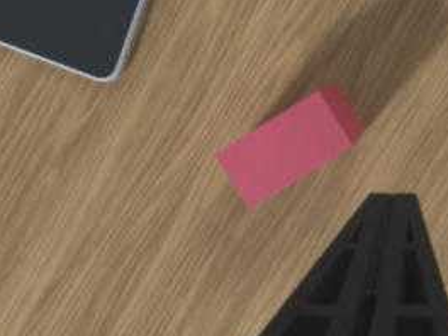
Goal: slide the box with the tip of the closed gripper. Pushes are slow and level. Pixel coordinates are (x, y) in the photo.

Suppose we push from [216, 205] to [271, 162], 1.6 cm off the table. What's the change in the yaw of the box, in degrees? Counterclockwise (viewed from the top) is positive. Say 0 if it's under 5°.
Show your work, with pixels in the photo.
In the photo, it goes mostly right.
The center of mass is at [296, 141]. Projected to the push's height, it's at [300, 138].
The push's line passes through the center of mass.
Pushing right, through the center of mass, slides it with almost no turn.
Answer: 0
